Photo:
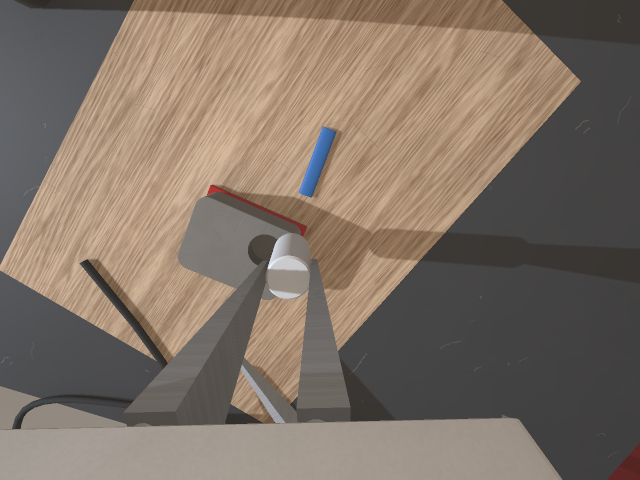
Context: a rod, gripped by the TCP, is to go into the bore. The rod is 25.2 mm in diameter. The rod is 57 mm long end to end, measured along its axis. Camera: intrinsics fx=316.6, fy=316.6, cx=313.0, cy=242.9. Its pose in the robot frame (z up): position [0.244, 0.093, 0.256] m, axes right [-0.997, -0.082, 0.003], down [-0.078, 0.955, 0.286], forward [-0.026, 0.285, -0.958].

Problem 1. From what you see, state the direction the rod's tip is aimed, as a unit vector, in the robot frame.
[0.03, 0.04, -1.00]
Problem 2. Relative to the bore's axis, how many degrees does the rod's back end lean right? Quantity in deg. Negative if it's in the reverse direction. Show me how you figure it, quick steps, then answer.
Tip at x=291, y=250
50 mm back along its center line: x=289, y=273
If it were straight, that would be at x=286, y=277
The difference has a component of 1.6 px right
At about 1.78 px/mm, that's 1.6 / 1.78 = 0.9 mm
Its back end leans asin(0.9 / 50) = 1° that way, so its tip points left
So: 1
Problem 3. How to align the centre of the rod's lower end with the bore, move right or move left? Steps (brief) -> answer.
Tip at x=291, y=250, bore at x=265, y=251
Gap along the axis ≈ 6.9 mm
Pushed straight in, it lands at x=292, y=247
Its miss has a component of 24.6 px right
Scale that way ≈ 1.37 px/mm
Offset = 24.6 / 1.37 = 18.0 mm
So: Left
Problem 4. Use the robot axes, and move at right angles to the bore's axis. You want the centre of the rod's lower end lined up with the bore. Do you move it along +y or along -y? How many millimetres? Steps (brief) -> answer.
Move right ≈ -18.1 mm, along [-0.97, 0.25, 0.00]
Move to the far side ≈ 9.6 mm, along [0.25, 0.97, 0.00]
y: -18.1 × 0.25 + 9.6 × 0.97 = 4.8 mm
So: 4.8 mm +y
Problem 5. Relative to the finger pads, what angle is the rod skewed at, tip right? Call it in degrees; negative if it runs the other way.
-3
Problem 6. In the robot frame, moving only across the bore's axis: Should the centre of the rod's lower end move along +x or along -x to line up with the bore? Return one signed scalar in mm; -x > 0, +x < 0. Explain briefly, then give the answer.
Move right ≈ -18.1 mm, along [-0.97, 0.25, 0.00]
Move to the far side ≈ 9.6 mm, along [0.25, 0.97, 0.00]
x: -18.1 × -0.97 + 9.6 × 0.25 = 20.0 mm
So: -20.0
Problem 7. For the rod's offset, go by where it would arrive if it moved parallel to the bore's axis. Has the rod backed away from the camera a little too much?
No
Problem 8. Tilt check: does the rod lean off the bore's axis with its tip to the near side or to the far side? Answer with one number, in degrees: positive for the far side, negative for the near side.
3
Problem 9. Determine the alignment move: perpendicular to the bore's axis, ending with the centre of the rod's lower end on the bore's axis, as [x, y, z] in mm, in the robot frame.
[19.9, 4.7, 0.0]
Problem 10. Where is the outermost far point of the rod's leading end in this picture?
x=286, y=264
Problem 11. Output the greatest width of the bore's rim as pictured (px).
35
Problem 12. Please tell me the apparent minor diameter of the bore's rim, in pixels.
33
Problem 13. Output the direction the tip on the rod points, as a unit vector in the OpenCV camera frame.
[-0.04, -0.25, 0.97]
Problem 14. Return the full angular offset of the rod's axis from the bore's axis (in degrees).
3
